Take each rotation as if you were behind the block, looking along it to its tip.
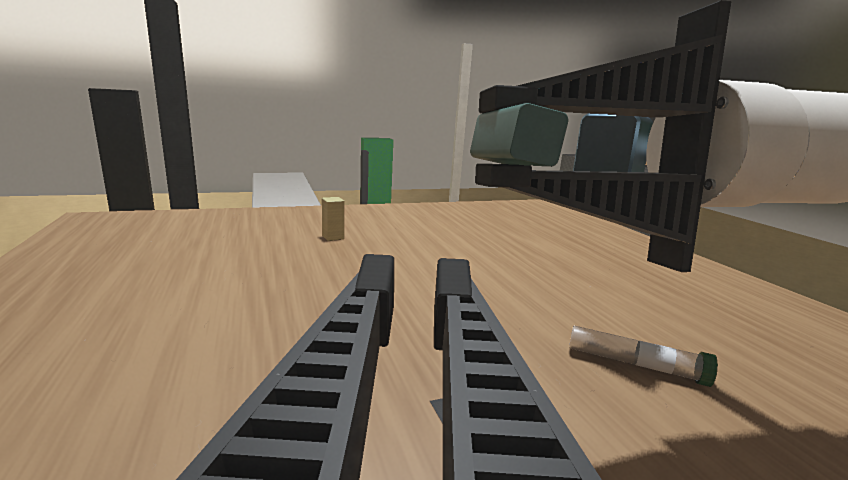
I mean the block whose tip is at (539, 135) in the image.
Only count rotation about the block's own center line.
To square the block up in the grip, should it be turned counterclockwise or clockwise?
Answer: clockwise
